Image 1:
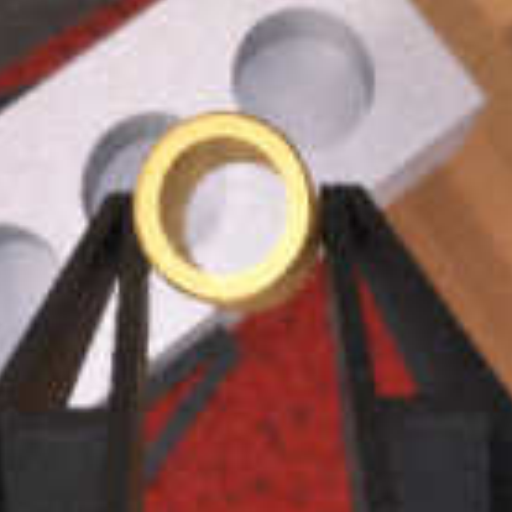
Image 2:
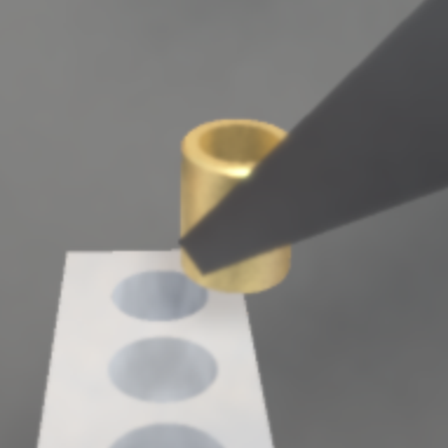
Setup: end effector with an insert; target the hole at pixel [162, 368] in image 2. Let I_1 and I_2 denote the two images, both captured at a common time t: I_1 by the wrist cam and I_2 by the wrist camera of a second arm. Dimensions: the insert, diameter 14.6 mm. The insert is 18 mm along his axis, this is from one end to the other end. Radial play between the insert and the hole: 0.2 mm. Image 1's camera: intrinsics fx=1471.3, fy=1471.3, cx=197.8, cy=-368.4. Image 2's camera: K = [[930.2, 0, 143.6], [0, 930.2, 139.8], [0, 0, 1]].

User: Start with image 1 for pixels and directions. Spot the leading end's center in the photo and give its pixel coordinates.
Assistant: (242, 224)
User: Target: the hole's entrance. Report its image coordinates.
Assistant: (153, 187)
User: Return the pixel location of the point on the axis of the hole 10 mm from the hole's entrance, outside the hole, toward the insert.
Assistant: (146, 167)
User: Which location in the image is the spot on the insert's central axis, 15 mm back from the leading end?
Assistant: (226, 207)
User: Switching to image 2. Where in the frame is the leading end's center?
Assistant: (234, 260)
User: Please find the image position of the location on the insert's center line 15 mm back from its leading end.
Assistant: (239, 162)
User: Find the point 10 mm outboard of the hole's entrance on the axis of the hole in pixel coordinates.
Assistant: (161, 304)
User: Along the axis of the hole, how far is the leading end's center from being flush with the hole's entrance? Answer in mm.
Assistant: 13.9 mm
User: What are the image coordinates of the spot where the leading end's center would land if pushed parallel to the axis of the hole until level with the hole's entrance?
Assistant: (233, 348)
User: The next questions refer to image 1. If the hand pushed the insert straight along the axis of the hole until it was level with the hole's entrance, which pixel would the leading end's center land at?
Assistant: (245, 246)
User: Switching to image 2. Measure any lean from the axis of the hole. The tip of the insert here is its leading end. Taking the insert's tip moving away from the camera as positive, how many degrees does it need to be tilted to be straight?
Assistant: -5°
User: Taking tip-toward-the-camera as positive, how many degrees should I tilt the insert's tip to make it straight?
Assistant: 5 degrees
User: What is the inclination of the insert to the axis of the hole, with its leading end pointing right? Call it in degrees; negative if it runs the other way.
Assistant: -1
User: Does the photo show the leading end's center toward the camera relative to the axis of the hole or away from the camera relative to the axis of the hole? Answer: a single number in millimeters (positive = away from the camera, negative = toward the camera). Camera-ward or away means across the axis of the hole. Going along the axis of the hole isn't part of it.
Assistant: 4.8
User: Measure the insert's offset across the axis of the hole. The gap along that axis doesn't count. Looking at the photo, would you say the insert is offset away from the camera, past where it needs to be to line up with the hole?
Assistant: Yes
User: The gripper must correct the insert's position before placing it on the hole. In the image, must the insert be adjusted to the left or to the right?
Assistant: To the left
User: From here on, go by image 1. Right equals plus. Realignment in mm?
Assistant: -9.2 mm
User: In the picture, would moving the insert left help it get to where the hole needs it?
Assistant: Yes
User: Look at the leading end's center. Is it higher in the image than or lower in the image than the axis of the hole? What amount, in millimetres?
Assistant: Lower, 5.7 mm
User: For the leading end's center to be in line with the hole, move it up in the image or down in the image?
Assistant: Up
